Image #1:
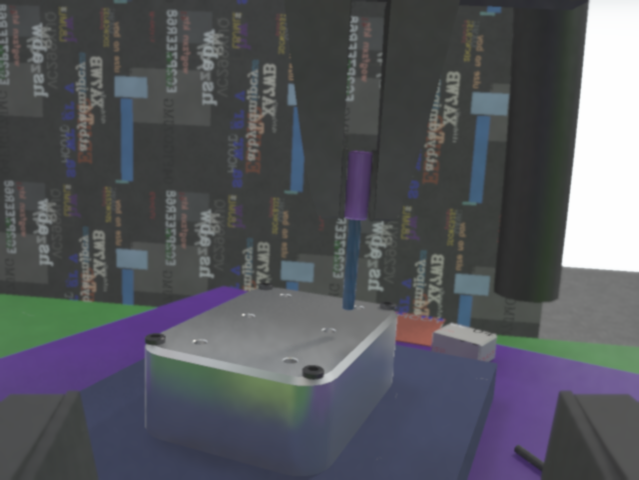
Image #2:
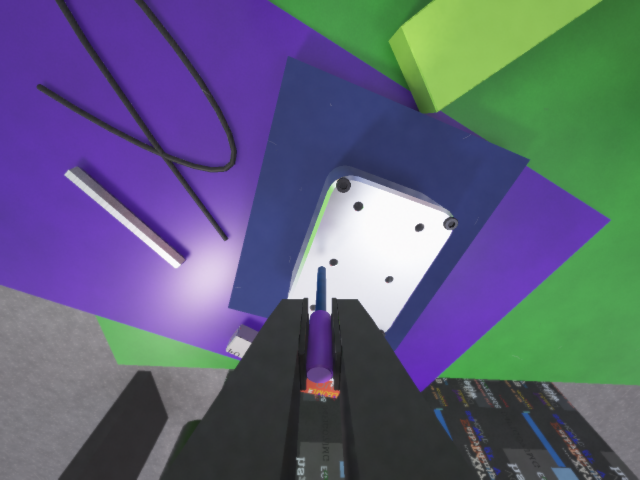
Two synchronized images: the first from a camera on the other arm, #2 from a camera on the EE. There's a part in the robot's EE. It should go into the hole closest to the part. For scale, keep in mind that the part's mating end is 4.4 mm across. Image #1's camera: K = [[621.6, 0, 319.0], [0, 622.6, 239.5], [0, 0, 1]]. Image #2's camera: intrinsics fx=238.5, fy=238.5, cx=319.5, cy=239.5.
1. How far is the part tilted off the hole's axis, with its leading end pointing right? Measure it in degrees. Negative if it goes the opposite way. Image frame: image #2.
1
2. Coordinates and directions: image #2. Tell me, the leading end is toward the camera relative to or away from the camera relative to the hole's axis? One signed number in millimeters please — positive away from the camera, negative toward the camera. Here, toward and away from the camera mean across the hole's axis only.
-1.9
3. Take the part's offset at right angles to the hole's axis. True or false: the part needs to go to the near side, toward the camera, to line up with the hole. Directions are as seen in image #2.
False
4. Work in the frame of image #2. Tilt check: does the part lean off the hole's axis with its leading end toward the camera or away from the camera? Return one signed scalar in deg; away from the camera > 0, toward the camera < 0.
0
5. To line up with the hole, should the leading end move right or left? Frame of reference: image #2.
Right
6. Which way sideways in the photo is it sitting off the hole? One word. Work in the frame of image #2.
left
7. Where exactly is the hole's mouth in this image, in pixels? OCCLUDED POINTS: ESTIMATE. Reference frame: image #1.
[328, 330]
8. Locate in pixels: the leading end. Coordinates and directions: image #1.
[348, 308]
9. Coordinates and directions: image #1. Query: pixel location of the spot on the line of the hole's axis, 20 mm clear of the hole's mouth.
[331, 276]
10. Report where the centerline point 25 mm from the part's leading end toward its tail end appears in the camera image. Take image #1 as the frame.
[353, 239]
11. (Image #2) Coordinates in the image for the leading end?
[321, 269]
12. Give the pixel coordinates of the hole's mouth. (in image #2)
[333, 262]
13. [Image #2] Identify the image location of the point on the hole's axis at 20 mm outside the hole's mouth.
[335, 285]
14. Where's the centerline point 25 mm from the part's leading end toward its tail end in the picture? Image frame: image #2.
[320, 303]
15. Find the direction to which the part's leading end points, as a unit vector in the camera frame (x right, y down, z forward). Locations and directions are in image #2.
[0.02, -0.44, 0.90]
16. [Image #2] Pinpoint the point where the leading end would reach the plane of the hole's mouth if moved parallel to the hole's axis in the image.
[321, 260]
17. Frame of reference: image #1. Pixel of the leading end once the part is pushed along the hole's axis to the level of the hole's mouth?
[346, 332]
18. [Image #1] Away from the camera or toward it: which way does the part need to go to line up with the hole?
away
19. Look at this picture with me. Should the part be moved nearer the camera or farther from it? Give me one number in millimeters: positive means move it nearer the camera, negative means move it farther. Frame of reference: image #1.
-1.5 mm
